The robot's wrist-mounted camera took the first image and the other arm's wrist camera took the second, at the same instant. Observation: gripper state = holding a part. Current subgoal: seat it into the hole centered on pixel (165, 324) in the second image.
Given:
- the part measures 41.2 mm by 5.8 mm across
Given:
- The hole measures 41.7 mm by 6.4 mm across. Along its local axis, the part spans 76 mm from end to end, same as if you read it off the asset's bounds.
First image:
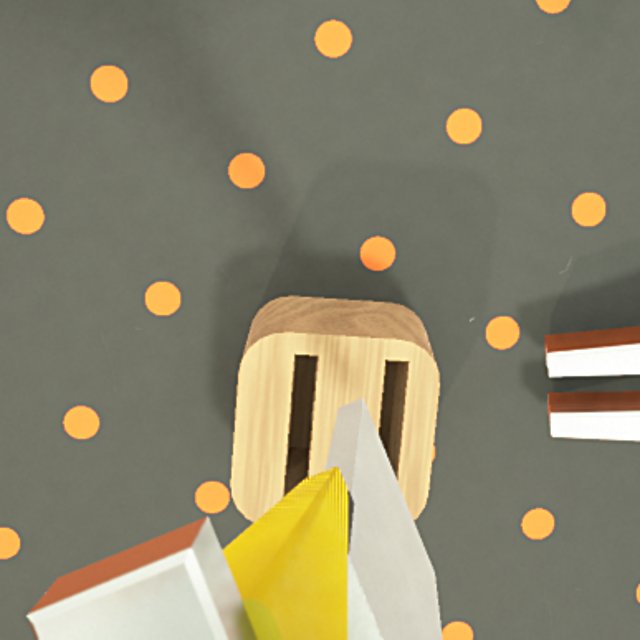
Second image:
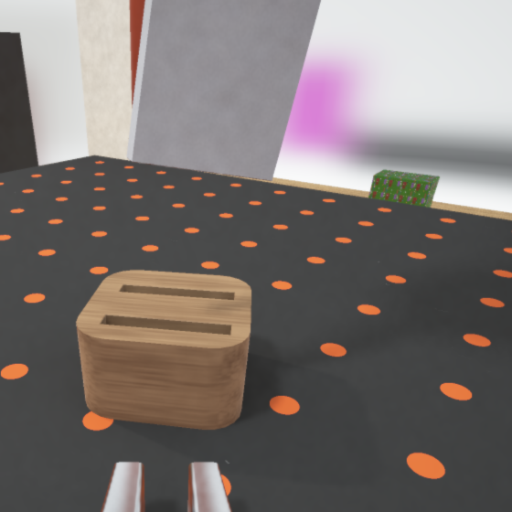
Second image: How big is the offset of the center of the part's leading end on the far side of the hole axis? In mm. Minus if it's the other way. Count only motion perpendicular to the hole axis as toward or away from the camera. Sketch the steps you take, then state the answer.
The second image: tip at [202, 170], hole at [165, 324]
The first image: tip at [386, 490], hole at [390, 433]
Let g be the gap along the axis, d the offset away from the second image's camera, and s the offset to the right in the second image
s ≈ 9.8 mm
In the second image it looks 41.8 mm out along the axis: 0.87 g + 0.49 d - 0.02 s = 41.8
In the first image it looks -2.5 mm across the axis (right is positive): -1.0 d + 0.1 s = -2.5
Solving: g = 46.3 mm, d = 3.5 mm
Answer: +3.5
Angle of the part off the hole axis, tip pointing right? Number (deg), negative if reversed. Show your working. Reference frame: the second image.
Tip at [202, 170]
30 mm back along its center line: [227, 39]
If it were straight, that would be at [207, 36]
The difference has a component of 21.1 px right
At about 4.2 px/mm, that's 21.1 / 4.2 = 5.0 mm
Its back end leans asin(5.0 / 30) = 10° that way, so its tip points left
Answer: -10
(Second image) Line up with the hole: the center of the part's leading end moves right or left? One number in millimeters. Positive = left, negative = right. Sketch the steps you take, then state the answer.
Tip at [202, 170], hole at [165, 324]
Gap along the axis ≈ 46.2 mm
Pushed straight in, it lands at [196, 319]
Its miss has a component of 30.2 px right
Scale that way ≈ 3.09 px/mm
Offset = 30.2 / 3.09 = 9.8 mm
Answer: +9.8
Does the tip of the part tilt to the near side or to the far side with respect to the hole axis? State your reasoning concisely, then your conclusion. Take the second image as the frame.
If it were straight, the part would be seen about 79° from end-on
It's seen about 83° from end-on
Its back end leans 83 - 79 = 4° to the far side, so its tip points to the near side
Answer: near side
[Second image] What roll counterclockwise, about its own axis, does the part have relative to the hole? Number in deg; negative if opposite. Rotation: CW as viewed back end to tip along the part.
+27
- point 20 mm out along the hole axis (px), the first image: [395, 470]
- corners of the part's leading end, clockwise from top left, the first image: [338, 407], [363, 397], [434, 572], [410, 583]
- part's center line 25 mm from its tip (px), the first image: [386, 538]
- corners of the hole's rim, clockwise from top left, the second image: [105, 314], [231, 324], [230, 334], [100, 323]
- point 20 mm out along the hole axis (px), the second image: [165, 265]
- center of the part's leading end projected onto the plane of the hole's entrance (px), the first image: [376, 400]
